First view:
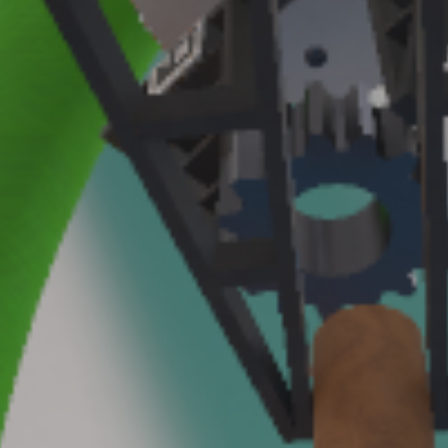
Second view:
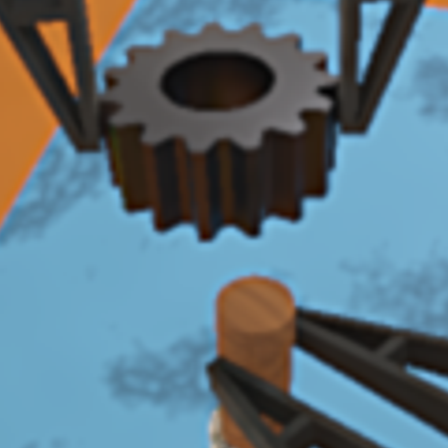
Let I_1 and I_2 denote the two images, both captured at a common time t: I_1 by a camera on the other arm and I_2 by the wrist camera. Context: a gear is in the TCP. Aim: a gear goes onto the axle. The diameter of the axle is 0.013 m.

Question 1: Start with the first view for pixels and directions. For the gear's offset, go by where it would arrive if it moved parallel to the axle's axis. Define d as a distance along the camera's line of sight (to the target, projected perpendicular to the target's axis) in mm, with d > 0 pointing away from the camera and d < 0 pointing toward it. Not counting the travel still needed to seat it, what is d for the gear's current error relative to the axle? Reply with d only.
3.1

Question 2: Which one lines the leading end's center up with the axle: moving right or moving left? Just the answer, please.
right
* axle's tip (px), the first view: x=367, y=346
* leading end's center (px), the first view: x=334, y=231
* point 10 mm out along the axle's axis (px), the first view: x=364, y=293
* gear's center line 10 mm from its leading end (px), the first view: x=331, y=192
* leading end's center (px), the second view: x=223, y=167
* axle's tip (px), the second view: x=255, y=303
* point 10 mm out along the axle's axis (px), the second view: x=255, y=257
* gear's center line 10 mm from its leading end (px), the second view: x=219, y=108
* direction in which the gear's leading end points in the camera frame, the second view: [0.02, 0.66, 0.75]
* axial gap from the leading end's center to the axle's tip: 27.7 mm
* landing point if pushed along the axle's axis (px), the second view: x=226, y=304
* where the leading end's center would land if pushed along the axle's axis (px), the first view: x=340, y=368
